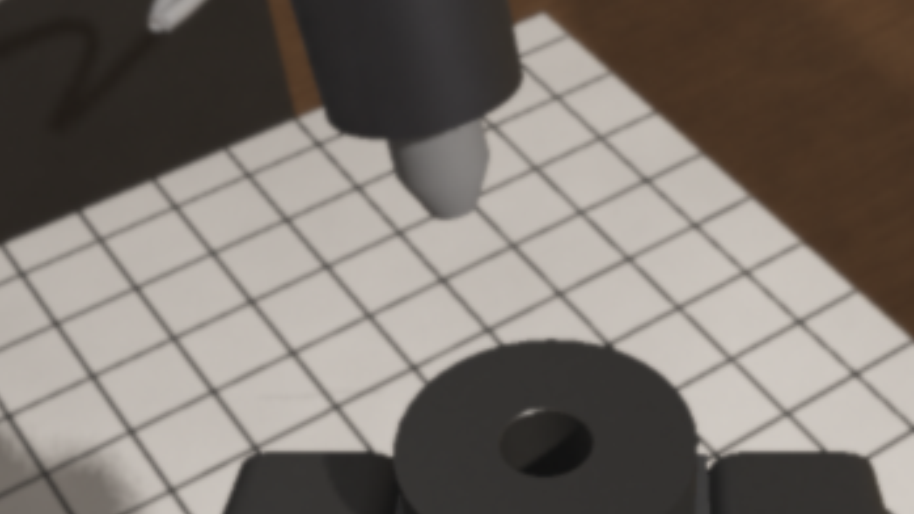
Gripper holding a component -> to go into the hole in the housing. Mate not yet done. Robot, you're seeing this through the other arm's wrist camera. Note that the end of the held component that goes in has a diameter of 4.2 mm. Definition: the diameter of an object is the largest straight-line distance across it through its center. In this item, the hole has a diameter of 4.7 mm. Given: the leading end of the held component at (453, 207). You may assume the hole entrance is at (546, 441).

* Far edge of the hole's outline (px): (542, 409)
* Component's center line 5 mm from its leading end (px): (425, 96)
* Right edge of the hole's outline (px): (591, 437)
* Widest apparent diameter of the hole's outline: 92 px
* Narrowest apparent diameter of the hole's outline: 66 px
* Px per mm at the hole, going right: 19.4
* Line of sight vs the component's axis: 65°
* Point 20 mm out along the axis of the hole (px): (519, 85)
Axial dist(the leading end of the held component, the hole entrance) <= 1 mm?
No
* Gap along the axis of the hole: 14 mm
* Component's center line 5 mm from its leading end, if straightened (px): (440, 104)
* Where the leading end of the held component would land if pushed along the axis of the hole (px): (481, 431)
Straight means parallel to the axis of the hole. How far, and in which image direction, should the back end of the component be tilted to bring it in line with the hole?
7° to the right
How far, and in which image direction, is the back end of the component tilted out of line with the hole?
7° to the left
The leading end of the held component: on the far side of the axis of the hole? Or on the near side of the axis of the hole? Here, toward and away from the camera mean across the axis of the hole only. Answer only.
Far side
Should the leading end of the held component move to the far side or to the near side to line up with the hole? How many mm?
1 mm to the near side
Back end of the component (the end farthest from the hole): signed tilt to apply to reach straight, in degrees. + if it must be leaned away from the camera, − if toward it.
-10°
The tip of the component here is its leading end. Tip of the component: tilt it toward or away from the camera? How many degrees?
Away, 10°
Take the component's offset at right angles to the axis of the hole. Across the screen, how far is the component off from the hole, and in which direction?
3 mm to the left
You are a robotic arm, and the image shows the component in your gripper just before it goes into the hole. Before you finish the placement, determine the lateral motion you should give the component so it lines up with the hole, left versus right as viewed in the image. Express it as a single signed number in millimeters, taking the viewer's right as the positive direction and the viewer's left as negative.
+3 mm
